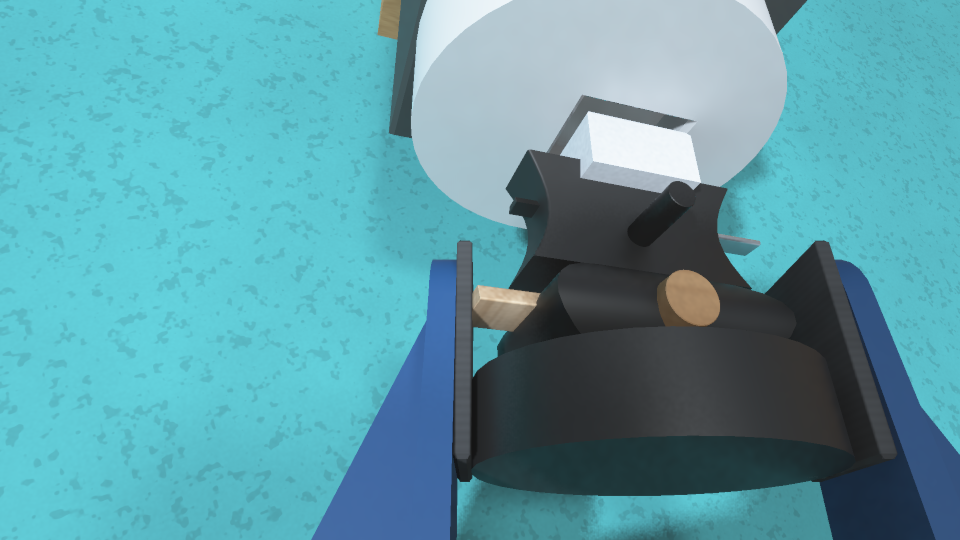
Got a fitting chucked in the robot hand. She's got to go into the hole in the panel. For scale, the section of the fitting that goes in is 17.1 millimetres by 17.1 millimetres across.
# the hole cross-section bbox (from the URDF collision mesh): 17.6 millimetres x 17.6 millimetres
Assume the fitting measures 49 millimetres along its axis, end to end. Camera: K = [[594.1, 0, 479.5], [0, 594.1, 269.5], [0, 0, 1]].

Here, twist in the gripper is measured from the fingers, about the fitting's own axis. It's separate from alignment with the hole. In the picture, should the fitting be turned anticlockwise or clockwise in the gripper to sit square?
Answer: anticlockwise

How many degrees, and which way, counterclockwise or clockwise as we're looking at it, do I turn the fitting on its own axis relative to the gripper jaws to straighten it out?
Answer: 17 degrees counterclockwise
